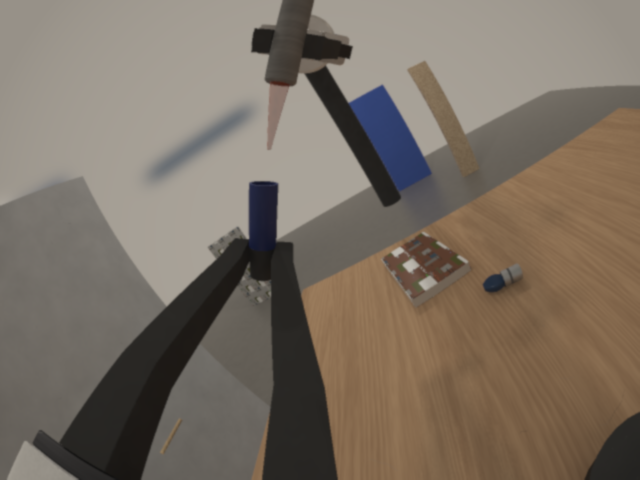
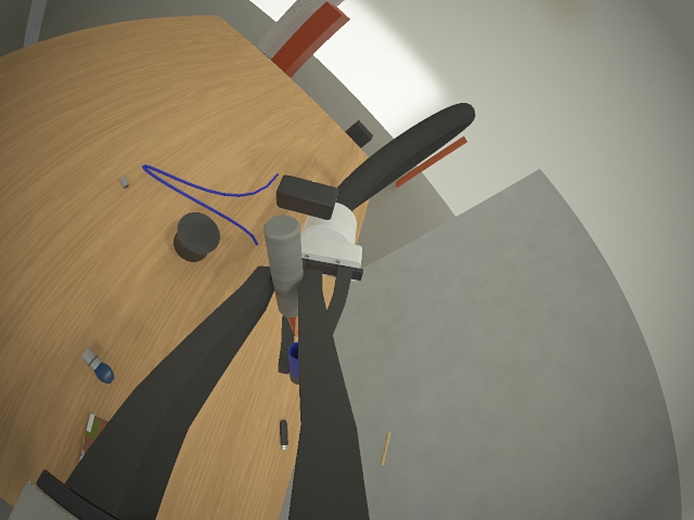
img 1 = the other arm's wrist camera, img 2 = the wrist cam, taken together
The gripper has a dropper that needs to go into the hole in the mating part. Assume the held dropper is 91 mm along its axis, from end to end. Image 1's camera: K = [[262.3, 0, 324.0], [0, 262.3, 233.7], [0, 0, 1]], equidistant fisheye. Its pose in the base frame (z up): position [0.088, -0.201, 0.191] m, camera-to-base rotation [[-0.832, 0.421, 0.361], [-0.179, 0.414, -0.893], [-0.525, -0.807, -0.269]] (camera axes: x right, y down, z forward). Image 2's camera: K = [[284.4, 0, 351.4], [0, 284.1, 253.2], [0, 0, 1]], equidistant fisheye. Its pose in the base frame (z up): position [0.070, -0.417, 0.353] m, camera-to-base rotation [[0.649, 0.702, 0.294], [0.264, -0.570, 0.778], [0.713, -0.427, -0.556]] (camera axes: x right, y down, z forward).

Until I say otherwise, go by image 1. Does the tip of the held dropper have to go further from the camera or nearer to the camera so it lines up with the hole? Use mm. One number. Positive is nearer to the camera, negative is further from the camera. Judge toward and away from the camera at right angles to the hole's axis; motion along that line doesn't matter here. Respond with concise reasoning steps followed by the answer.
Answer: Image 1: tip at (268, 149), hole at (263, 183)
Image 2: tip at (296, 335), hole at (298, 351)
Let g be the gap along the axis, d the offset away from image 1's camera, and s the offset to the right in image 1
s ≈ 1.8 mm
In image 1 it looks 16.2 mm out along the axis: 0.99 g + 0.17 d = 16.2
In image 2 it looks 10.3 mm out along the axis: 0.43 g - 0.9 d - 0.01 s = 10.3
Solving: g = 16.9 mm, d = -3.4 mm
Answer: -3.4
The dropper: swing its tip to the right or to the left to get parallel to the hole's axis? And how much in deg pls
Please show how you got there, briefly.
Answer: Tip at (268, 149)
50 mm back along its center line: (286, 51)
If it were straight, that would be at (277, 50)
The difference has a component of 8.8 px to the right
At about 2.09 px/mm, that's 8.8 / 2.09 = 4.2 mm
Its back end leans asin(4.2 / 50) = 5° that way, so its tip points to the left
Answer: 5 deg right
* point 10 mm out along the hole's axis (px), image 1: (264, 163)
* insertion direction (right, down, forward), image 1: [-0.09, 0.93, 0.34]
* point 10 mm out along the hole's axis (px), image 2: (299, 345)
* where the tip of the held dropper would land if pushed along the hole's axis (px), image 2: (296, 346)
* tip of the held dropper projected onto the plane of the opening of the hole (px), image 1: (267, 184)
